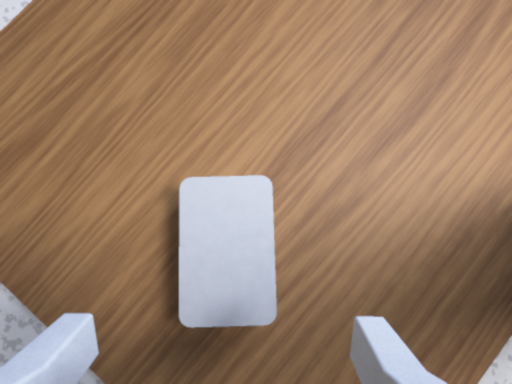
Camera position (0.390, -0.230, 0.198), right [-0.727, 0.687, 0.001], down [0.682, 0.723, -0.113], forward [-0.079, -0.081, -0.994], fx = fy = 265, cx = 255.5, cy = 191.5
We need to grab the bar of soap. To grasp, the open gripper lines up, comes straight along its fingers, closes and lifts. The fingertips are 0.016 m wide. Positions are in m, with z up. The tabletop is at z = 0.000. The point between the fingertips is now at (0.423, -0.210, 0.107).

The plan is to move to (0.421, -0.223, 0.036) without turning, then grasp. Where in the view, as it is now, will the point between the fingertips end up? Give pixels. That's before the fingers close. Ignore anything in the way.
(225, 267)

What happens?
The fingers miss it, and close on air.
